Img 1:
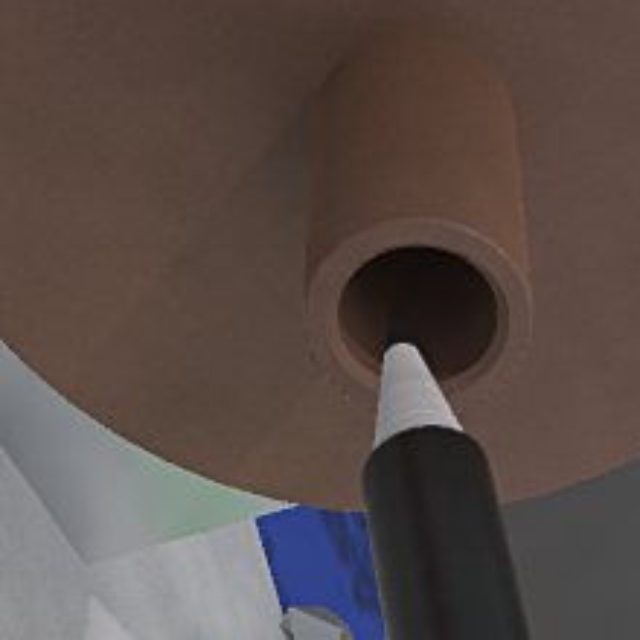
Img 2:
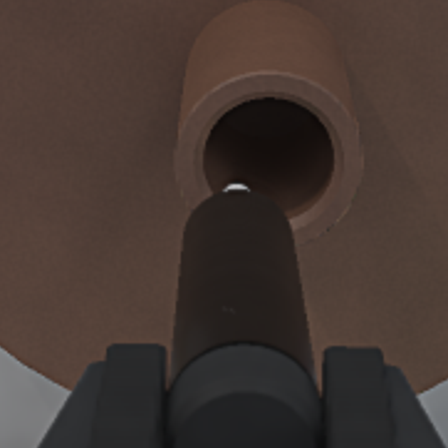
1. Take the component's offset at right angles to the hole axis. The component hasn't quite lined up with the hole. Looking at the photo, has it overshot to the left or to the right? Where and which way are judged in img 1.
It has overshot to the left.

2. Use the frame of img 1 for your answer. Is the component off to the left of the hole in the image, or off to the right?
It's off to the left.

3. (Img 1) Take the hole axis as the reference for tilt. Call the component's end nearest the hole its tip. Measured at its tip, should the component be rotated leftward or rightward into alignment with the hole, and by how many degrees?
Rightward, 6.4°

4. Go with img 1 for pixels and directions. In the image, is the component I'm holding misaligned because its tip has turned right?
No

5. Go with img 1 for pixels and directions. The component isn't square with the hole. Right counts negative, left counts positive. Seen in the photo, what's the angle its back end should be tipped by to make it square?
6.4°

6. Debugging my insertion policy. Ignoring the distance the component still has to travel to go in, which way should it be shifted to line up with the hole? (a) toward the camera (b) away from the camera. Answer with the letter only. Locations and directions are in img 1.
b

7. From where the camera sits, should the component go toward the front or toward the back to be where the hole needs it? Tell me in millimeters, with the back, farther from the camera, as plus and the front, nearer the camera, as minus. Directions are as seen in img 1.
+4.1 mm

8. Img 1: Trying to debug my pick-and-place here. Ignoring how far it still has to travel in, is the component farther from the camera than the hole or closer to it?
Closer
